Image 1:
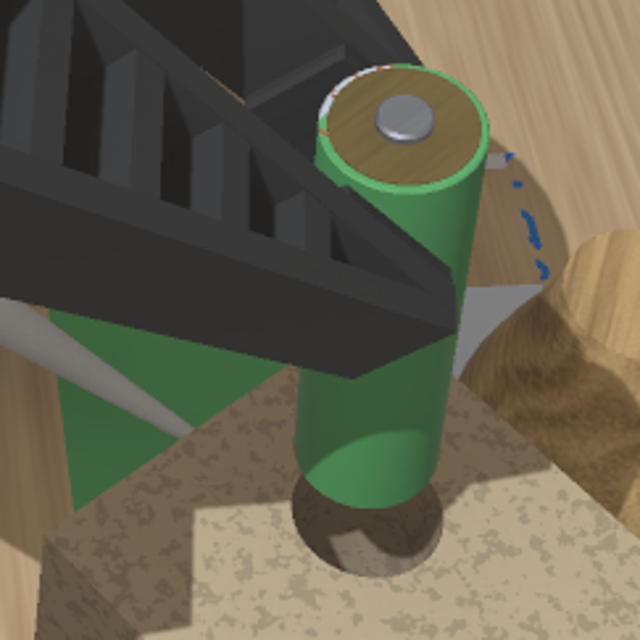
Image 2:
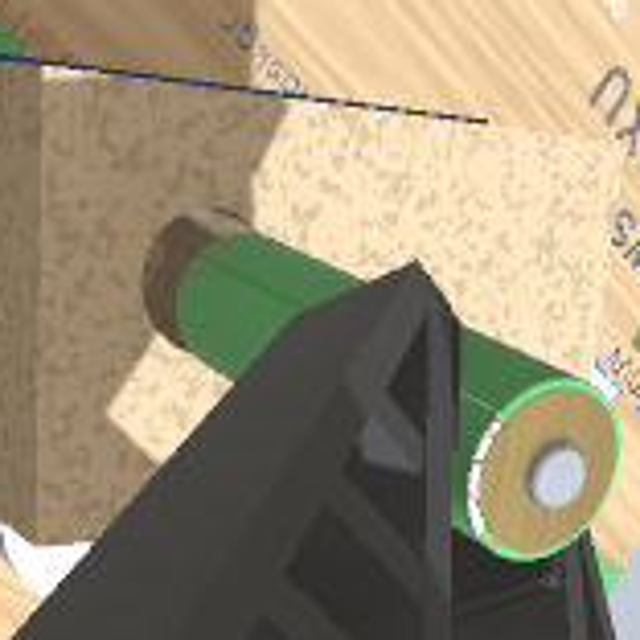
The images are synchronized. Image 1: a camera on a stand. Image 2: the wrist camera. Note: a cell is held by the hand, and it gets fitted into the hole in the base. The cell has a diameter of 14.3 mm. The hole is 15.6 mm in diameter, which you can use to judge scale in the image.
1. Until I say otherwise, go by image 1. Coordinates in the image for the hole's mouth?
(367, 511)
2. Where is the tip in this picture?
(365, 449)
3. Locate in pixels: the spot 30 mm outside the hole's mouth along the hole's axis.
(415, 337)
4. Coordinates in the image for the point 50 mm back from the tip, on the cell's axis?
(404, 124)
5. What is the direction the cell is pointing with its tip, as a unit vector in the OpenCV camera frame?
[0.06, 0.63, 0.77]
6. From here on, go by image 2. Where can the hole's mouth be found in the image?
(210, 282)
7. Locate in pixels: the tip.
(241, 303)
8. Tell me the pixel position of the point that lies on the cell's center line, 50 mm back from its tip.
(550, 472)
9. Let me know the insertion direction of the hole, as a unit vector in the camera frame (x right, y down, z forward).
[-0.64, -0.30, 0.71]
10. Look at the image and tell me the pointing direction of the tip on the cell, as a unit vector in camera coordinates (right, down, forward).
[-0.59, -0.38, 0.71]
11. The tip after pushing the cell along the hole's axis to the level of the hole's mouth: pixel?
(195, 287)
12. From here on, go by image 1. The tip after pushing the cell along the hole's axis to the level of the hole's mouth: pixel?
(351, 503)
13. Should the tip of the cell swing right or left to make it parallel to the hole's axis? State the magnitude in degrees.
Left, 4 deg
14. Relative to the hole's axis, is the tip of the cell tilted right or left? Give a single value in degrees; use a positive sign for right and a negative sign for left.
4
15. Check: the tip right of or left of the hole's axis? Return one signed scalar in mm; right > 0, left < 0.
-1.8
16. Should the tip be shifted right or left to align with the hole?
Right
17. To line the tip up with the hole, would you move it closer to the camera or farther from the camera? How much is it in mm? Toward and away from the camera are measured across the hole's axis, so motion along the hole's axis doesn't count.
Closer, 0.5 mm
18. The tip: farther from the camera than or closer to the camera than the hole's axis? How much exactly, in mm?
Farther, 0.5 mm
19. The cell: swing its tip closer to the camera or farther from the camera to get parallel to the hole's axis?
Closer
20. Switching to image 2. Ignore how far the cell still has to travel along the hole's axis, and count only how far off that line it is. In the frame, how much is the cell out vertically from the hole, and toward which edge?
1.0 mm, toward the bottom edge
